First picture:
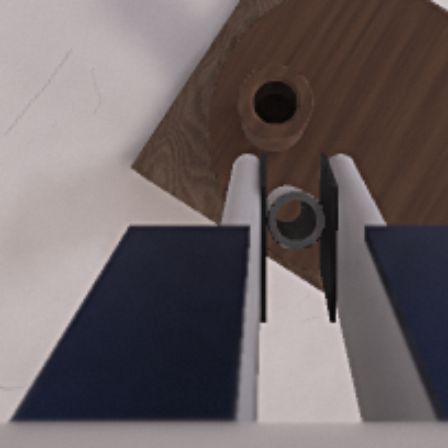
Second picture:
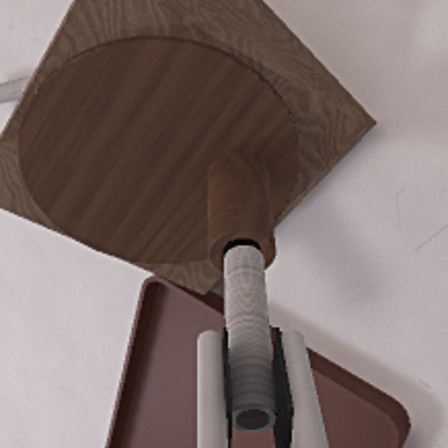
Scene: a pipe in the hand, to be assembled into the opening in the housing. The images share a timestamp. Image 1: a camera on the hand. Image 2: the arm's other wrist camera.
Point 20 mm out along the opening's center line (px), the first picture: (276, 91)
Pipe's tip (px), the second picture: (243, 260)
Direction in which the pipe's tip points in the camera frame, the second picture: [0.01, -0.63, 0.78]
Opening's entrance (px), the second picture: (242, 254)
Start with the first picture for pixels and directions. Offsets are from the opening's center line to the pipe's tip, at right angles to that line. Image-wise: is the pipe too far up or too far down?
Too far down
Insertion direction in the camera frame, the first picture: [0.00, 0.12, 0.99]
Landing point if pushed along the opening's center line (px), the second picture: (238, 182)
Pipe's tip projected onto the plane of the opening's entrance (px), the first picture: (283, 207)
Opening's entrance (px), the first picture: (275, 102)
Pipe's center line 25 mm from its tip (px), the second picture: (247, 328)
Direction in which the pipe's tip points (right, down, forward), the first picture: [-0.01, 0.07, 1.00]
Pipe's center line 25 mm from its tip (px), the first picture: (290, 212)
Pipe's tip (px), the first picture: (286, 207)
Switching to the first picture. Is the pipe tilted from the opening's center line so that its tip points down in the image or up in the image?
Up
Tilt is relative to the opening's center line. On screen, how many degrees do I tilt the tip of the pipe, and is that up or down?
3°, down
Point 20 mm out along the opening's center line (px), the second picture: (244, 298)
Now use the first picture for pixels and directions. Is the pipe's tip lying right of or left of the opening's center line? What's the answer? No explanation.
Right
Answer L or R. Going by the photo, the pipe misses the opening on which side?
R
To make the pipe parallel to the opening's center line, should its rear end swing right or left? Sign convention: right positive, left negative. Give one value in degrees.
0
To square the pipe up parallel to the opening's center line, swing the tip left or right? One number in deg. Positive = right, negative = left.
0
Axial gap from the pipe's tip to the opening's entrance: 33.9 mm
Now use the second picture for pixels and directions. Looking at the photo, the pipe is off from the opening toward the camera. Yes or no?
Yes
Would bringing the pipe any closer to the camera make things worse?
Yes
